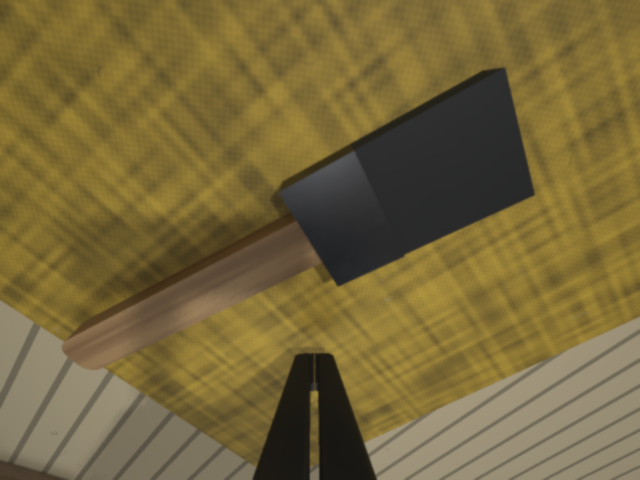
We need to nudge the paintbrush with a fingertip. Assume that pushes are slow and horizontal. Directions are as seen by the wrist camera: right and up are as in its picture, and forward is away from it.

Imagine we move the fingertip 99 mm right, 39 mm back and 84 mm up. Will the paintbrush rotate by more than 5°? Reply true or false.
false
